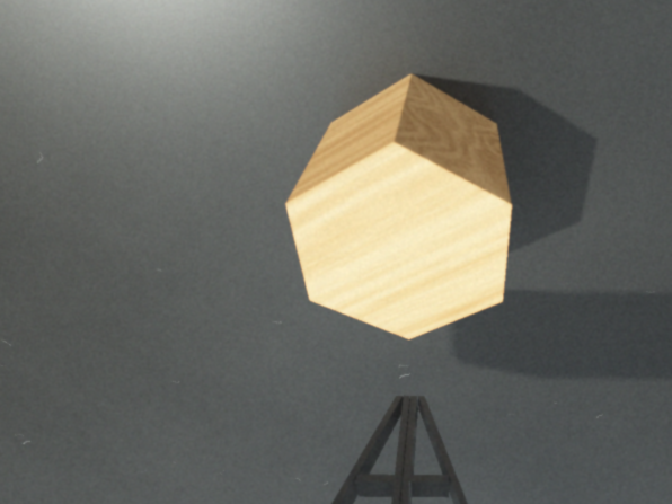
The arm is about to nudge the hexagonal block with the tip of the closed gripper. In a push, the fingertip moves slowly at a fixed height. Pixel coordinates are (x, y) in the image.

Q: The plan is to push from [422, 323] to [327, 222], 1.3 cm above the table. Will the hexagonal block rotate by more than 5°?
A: Yes
